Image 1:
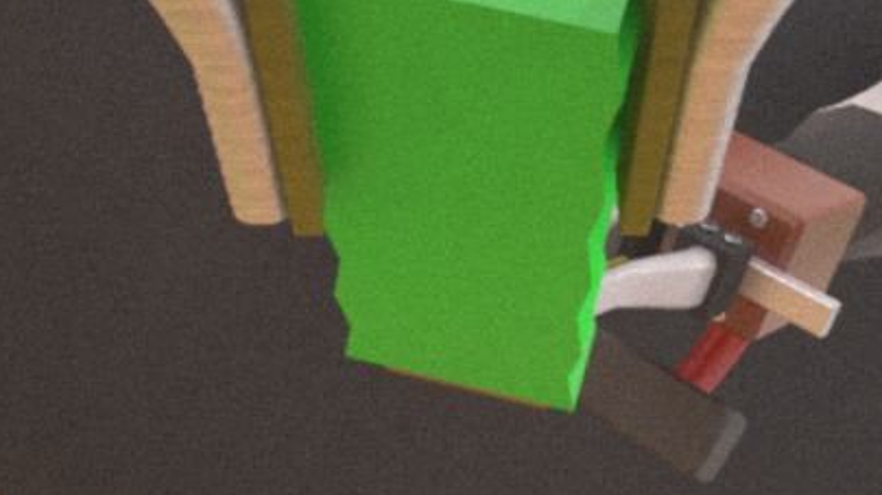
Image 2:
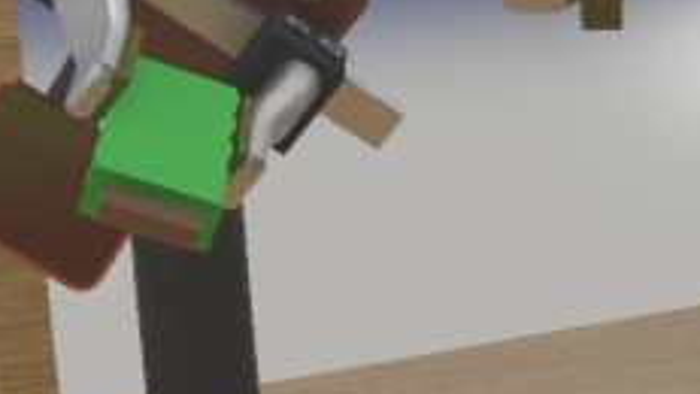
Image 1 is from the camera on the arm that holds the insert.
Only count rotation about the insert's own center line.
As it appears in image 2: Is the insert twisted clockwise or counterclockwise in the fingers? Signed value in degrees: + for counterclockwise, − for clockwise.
16
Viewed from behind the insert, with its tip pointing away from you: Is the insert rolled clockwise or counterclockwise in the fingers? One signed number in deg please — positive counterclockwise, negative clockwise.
-16
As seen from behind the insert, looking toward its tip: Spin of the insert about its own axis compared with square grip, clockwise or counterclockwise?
Clockwise
